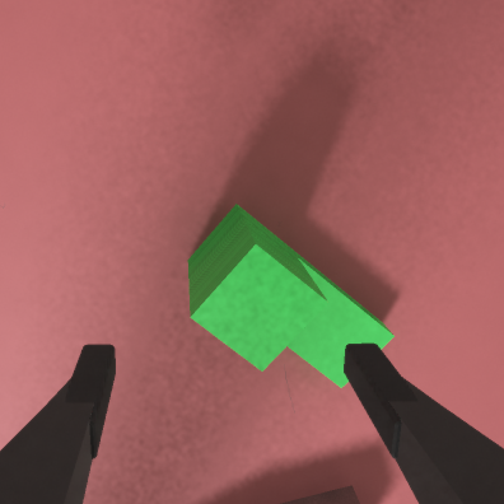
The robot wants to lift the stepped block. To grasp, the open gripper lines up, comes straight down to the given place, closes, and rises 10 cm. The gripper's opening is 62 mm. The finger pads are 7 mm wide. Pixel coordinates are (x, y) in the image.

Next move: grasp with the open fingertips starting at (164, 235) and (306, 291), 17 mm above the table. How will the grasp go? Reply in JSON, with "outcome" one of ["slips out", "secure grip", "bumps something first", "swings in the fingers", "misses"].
{"outcome": "secure grip"}
